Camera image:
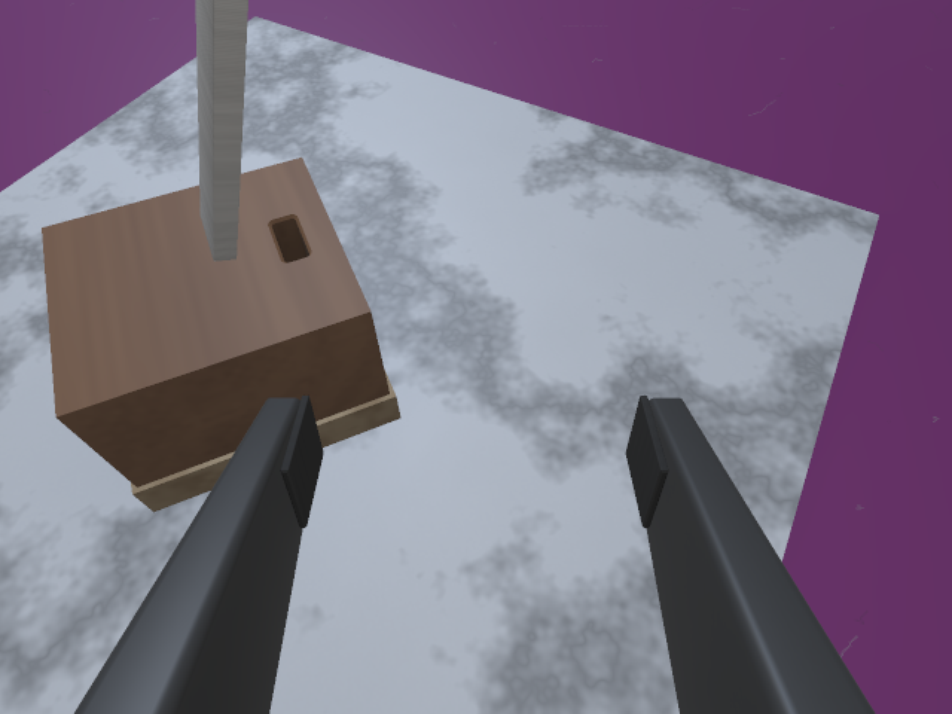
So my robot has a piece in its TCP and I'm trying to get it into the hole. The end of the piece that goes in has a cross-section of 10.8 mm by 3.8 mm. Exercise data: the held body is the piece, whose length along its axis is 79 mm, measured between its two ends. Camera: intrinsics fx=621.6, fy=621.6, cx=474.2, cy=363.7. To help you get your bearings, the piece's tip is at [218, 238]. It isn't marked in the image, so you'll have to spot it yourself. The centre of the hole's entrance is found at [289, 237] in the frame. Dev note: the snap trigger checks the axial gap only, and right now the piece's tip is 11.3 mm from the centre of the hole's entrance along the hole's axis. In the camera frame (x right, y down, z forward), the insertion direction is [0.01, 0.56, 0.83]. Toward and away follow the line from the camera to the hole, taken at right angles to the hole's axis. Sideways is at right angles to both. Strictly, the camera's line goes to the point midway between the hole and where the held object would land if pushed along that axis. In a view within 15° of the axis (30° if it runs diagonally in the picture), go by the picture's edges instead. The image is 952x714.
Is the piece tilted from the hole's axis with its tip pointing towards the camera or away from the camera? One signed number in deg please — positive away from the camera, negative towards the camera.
9

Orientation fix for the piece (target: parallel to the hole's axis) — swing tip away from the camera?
No

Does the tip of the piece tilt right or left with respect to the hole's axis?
Left

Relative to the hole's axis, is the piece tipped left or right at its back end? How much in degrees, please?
Right, 17°

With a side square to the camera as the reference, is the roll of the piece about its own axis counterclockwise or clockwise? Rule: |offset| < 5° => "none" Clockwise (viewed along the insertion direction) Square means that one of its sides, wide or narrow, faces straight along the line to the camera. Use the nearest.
Counterclockwise
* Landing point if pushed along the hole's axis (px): [238, 281]

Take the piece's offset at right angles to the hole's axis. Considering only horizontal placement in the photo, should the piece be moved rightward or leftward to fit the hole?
It should be moved rightward.

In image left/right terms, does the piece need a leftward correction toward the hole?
No

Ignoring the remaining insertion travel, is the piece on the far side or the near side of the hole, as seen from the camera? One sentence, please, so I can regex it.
It is on the near side.

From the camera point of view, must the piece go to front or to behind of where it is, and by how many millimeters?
To behind, 6.9 mm
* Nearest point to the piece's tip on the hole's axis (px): [274, 193]
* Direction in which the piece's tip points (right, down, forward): [-0.33, 0.53, 0.78]
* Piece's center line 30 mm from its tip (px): [219, 89]

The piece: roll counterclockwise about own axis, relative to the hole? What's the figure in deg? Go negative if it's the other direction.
0

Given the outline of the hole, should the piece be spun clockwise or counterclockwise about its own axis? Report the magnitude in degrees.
0°
